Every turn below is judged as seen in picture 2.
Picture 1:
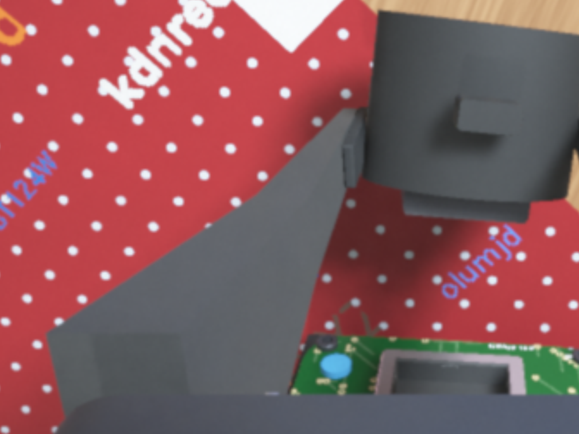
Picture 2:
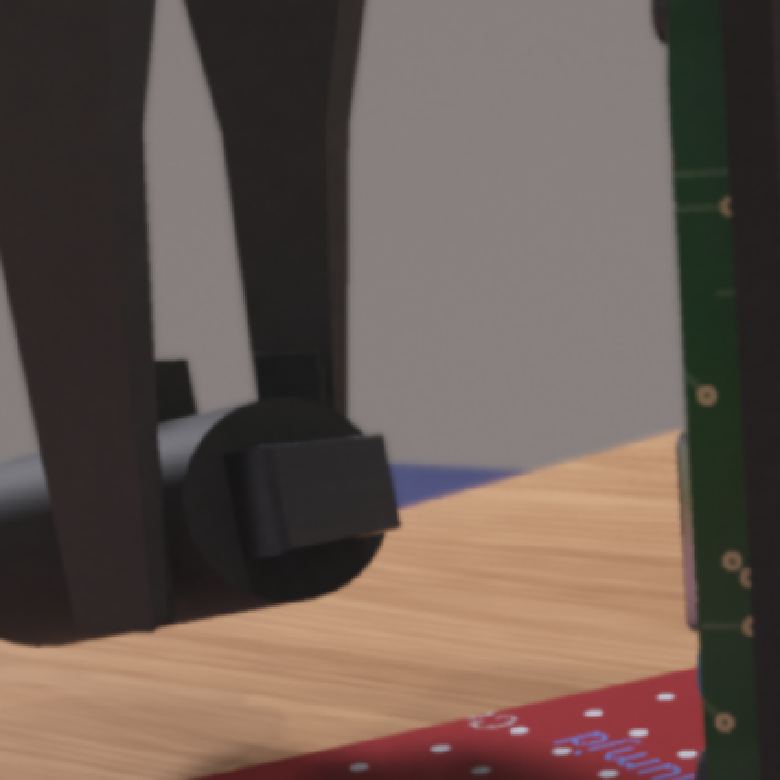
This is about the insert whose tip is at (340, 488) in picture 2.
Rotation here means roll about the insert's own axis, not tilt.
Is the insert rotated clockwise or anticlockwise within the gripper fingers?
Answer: Clockwise
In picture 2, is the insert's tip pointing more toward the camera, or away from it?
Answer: Toward
